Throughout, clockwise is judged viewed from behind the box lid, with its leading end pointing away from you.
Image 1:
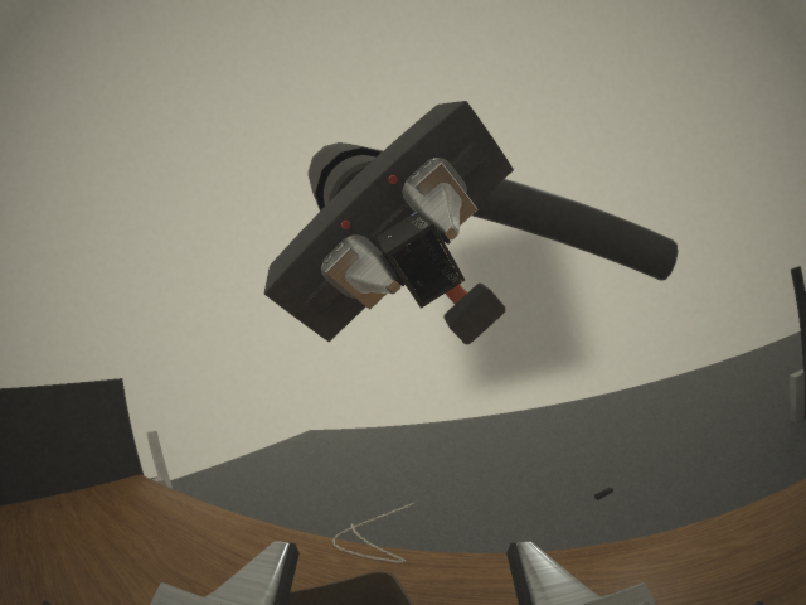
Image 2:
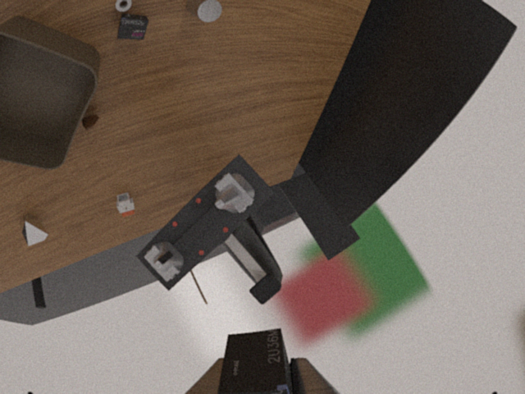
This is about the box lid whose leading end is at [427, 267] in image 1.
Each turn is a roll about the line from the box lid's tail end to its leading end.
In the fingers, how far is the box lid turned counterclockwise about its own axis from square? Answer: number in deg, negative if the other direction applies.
11
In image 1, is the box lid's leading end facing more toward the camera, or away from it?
toward
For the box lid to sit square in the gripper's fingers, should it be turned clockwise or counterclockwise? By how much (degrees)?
11 degrees clockwise
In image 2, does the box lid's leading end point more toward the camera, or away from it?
away
